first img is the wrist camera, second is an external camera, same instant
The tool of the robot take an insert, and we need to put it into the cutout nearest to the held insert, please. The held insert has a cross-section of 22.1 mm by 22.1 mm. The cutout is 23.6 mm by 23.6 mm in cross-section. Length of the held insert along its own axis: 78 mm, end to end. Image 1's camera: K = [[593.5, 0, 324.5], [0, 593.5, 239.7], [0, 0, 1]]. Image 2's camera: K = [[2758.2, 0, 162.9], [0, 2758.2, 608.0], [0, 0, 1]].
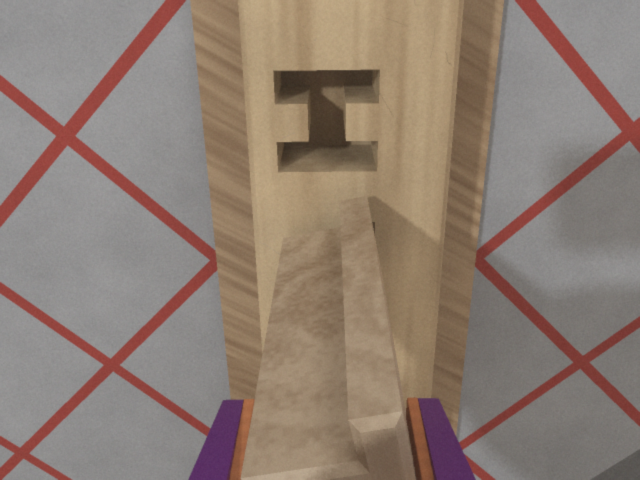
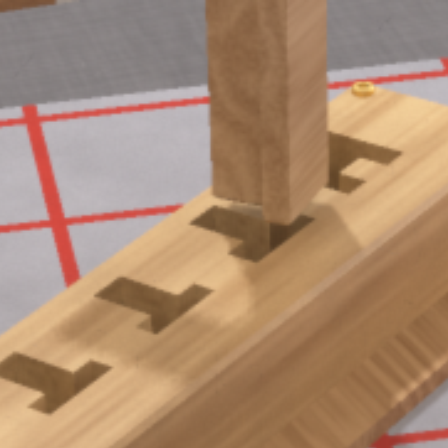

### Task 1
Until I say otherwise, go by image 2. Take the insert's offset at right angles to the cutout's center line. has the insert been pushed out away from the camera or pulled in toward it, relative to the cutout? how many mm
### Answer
pushed out away from the camera, 6 mm

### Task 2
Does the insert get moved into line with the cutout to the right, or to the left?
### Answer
left

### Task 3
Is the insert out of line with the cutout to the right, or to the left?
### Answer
right

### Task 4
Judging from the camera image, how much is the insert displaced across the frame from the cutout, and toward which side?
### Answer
5 mm toward the right

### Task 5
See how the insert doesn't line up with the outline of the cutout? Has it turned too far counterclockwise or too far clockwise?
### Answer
counterclockwise

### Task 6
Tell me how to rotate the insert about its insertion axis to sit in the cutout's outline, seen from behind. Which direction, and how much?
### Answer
Clockwise, 11 degrees
